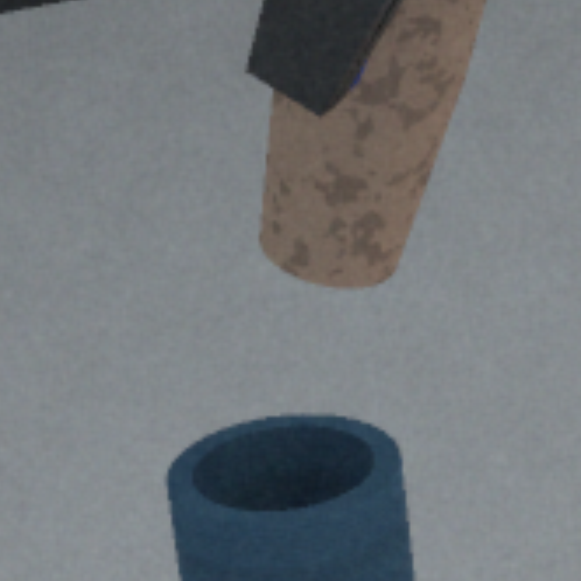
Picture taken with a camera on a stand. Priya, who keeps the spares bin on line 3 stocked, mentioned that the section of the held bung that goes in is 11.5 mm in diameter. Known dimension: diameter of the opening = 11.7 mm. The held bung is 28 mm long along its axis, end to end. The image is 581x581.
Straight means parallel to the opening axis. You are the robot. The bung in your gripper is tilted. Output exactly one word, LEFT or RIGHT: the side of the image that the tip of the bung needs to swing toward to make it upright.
RIGHT

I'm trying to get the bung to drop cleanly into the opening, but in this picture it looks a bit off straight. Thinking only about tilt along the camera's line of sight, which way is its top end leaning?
Toward the camera

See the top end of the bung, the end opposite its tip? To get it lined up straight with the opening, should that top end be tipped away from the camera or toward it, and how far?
Away from the camera, 8 degrees.

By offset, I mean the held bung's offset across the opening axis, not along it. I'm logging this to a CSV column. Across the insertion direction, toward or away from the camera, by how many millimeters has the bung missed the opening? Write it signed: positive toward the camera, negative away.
2.5

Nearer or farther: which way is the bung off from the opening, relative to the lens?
Nearer

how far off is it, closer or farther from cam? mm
closer, 2.5 mm

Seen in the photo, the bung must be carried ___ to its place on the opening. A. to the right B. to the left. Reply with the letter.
B

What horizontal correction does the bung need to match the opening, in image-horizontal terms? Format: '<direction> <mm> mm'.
left 4.4 mm
